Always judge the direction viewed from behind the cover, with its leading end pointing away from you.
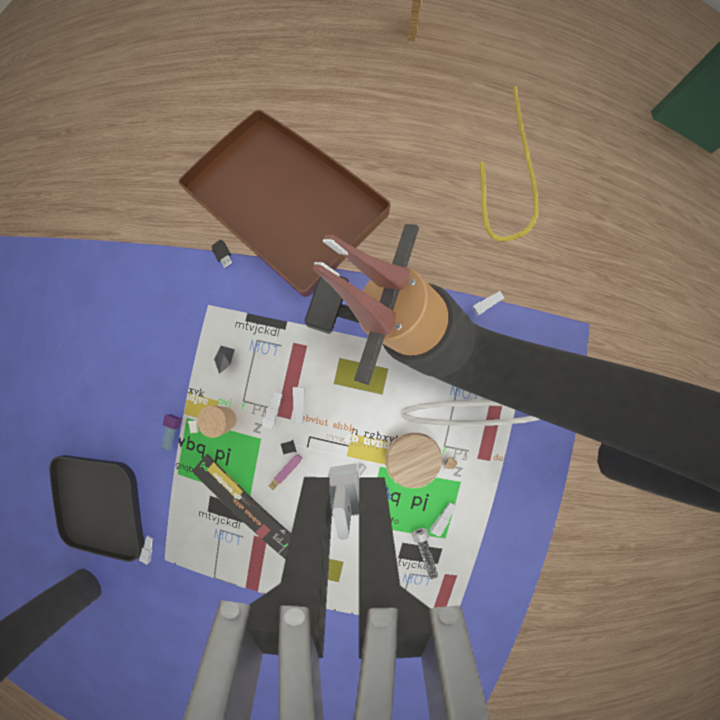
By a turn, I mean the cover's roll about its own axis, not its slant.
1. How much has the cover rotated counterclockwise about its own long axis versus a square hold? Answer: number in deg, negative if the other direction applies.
9
